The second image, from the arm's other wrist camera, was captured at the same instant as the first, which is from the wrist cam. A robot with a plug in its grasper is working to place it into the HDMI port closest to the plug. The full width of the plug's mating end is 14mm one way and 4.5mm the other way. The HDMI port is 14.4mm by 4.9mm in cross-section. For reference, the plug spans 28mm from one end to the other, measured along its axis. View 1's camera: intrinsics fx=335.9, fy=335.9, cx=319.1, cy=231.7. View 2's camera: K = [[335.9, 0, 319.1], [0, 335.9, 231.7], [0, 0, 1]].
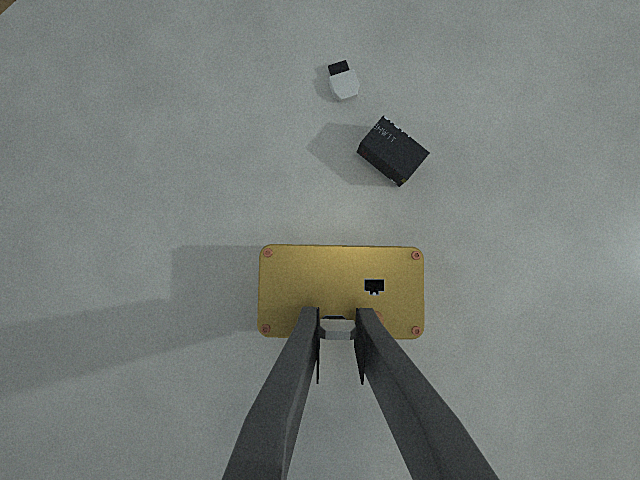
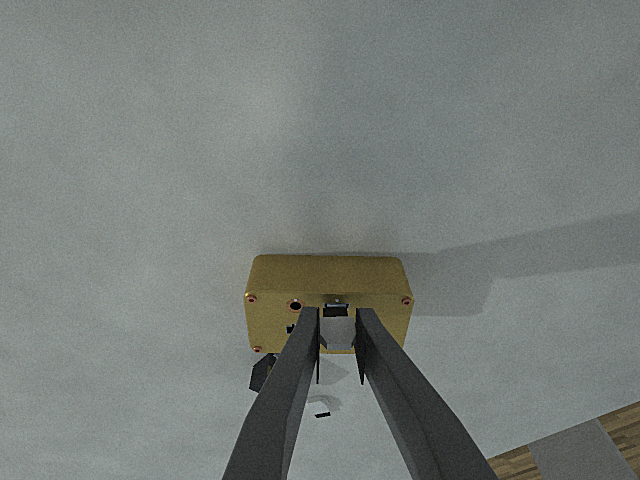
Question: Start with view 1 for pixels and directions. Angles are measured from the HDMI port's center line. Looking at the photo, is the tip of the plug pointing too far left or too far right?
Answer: It's pointing too far right.
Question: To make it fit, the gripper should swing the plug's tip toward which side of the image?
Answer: Left
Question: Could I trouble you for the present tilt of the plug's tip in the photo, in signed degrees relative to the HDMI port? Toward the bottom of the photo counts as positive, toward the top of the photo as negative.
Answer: -4.3°
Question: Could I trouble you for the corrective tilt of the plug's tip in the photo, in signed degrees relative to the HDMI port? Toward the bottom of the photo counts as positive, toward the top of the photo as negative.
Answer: +4.3°
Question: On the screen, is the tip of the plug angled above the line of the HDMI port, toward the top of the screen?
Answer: Yes
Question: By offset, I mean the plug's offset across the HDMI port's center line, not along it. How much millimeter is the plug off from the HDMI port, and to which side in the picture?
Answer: 1 mm to the right
